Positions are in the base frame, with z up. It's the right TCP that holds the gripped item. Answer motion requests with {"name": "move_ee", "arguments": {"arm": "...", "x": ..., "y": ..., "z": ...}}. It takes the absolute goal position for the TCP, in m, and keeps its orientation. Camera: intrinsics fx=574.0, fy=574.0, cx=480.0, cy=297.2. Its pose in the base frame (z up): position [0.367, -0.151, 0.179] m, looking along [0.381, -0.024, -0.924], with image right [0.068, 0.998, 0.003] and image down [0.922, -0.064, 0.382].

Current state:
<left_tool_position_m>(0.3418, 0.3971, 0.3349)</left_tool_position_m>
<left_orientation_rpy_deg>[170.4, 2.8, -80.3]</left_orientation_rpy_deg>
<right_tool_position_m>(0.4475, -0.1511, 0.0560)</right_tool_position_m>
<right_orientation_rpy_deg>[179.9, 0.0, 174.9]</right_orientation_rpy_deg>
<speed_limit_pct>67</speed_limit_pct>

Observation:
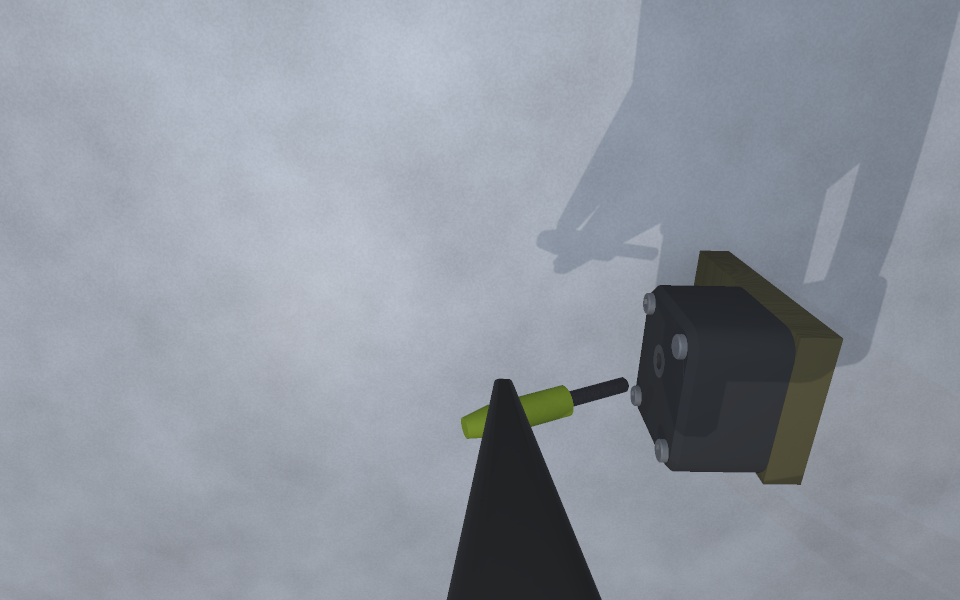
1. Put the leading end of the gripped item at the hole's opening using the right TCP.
{"name": "move_ee", "arguments": {"arm": "right", "x": 0.4433, "y": -0.1415, "z": 0.0523}}
